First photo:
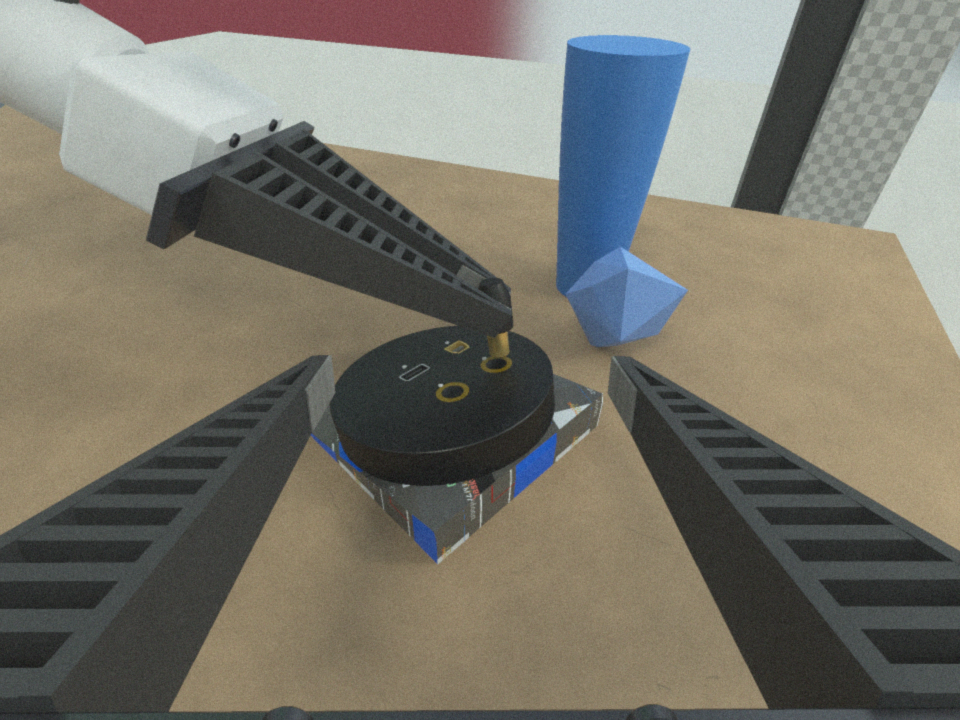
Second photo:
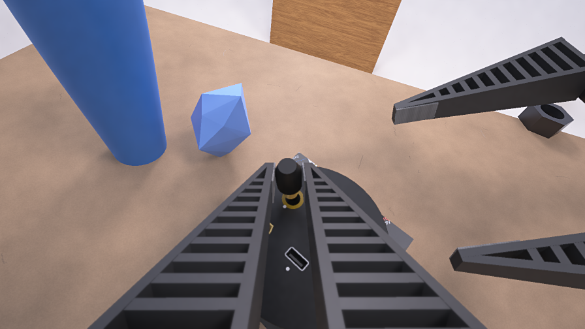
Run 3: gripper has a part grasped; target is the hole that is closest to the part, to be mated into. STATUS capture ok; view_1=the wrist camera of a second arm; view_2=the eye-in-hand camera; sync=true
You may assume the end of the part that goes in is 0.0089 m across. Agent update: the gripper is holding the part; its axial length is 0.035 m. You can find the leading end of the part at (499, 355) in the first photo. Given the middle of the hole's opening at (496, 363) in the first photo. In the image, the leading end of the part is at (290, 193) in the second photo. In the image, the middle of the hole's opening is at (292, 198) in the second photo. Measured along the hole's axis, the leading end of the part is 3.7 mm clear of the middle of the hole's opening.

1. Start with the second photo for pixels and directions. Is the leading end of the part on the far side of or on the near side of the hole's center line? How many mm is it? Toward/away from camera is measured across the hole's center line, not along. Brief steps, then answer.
The second photo: leading end at (290, 193), hole at (292, 198)
The first photo: leading end at (499, 355), hole at (496, 363)
Let g be the gap along the axis, d the offset away from the second photo's camera, and s the offset to the right in the second photo
s ≈ -1.4 mm
In the second photo it looks 3.2 mm out along the axis: 0.4 g + 0.91 d + 0.01 s = 3.2
In the first photo it looks 3.7 mm out along the axis: 0.85 g - 0.05 d - 0.52 s = 3.7
Solving: g = 3.6 mm, d = 1.9 mm
So: 1.9 mm to the far side
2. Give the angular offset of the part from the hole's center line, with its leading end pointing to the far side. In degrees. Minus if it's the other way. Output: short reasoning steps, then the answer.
If it were straight, the part would be seen about 25° from end-on
It's seen about 25° from end-on
Its tail end leans 25 - 25 = 0°
So: 0
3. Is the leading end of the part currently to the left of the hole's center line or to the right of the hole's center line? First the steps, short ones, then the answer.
Leading end at (290, 193), hole at (292, 198)
Gap along the axis ≈ 3.7 mm
Pushed straight in, it lands at (290, 195)
Its miss has a component of 2.2 px left
Scale that way ≈ 1.56 px/mm
Offset = 2.2 / 1.56 = 1.4 mm
So: Left
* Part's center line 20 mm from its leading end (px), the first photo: (495, 314)
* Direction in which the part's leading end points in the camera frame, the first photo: [0.12, 0.87, 0.47]
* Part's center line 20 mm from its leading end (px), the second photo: (288, 178)
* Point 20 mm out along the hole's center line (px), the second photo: (293, 184)
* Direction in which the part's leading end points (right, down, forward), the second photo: [0.05, 0.51, 0.86]
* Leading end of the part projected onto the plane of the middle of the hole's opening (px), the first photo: (500, 362)
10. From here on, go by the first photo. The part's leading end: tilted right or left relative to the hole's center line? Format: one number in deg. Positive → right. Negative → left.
0
